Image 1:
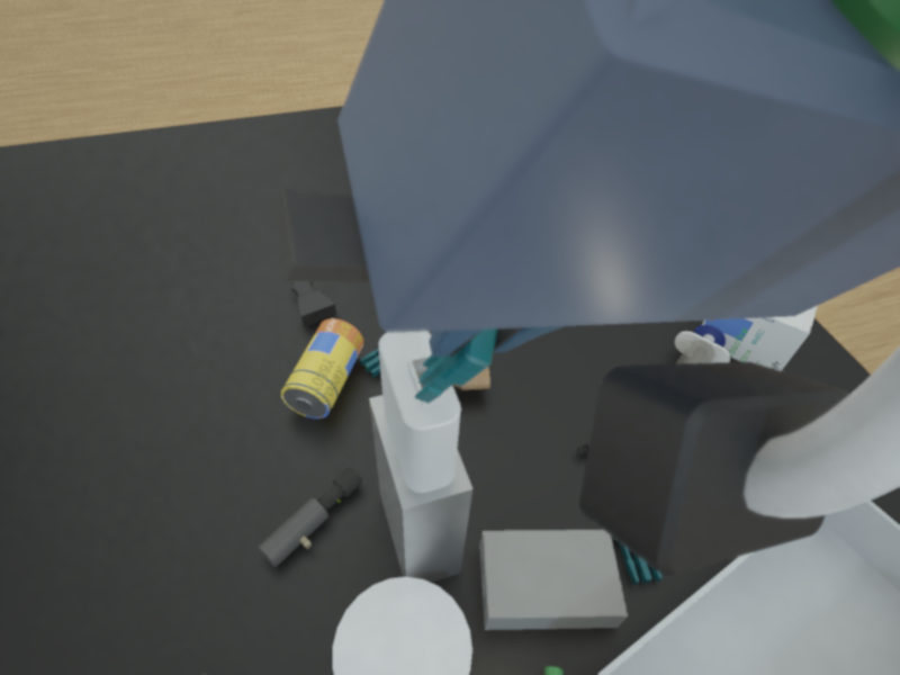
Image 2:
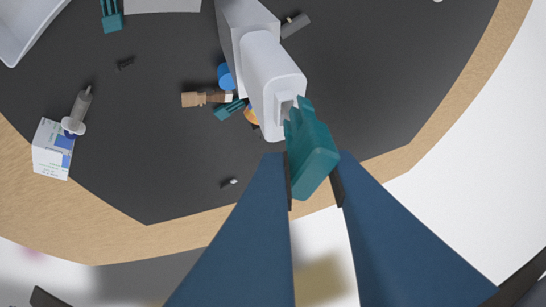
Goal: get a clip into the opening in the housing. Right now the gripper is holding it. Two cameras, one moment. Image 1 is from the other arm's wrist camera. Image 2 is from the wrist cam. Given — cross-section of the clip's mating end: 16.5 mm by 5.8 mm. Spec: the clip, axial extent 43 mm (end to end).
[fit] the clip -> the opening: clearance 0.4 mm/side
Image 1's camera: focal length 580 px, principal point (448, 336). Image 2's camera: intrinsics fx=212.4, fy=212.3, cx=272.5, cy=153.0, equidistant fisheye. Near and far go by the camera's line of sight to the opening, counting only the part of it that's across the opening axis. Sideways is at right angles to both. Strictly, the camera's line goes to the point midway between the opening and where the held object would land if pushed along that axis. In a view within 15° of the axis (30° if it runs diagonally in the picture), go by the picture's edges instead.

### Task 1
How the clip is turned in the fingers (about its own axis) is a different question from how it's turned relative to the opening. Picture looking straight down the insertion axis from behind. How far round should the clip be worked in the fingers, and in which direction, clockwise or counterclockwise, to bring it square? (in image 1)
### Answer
27° counterclockwise

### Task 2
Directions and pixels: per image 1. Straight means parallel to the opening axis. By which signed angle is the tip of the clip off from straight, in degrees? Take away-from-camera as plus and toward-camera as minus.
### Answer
+15°

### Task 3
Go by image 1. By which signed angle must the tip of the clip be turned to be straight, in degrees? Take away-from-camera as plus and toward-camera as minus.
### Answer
-15°

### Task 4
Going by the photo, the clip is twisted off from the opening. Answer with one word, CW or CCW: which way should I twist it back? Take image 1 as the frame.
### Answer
CCW

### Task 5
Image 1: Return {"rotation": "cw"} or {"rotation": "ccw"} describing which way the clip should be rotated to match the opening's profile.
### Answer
{"rotation": "ccw"}

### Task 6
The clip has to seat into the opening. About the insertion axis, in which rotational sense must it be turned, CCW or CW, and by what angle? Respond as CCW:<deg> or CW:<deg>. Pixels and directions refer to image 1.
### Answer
CCW:27

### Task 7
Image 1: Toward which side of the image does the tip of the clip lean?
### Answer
Left

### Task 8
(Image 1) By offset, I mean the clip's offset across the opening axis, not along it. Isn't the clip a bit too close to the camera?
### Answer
Yes
